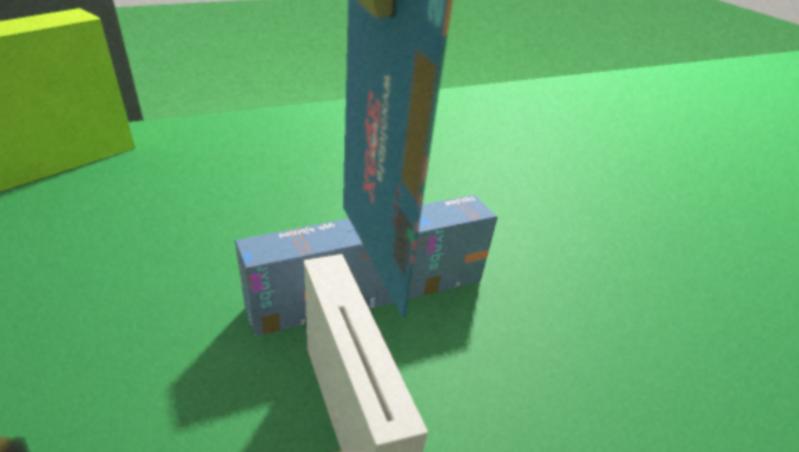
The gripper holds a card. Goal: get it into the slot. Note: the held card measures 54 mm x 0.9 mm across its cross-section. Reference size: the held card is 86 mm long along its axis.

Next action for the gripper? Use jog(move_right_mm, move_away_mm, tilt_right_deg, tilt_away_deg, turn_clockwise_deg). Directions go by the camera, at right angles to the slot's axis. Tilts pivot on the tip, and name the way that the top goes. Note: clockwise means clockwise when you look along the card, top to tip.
jog(-0.1, 0.3, 0, 0, 0)

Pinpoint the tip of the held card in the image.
(370, 256)

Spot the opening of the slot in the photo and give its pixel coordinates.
(363, 357)

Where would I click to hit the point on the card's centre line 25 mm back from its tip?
(376, 177)

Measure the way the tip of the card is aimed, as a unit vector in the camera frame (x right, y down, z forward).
[-0.02, 0.71, 0.70]

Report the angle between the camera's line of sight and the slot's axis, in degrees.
42

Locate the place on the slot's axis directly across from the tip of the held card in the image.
(370, 255)

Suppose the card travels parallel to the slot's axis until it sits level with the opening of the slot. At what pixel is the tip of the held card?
(363, 358)
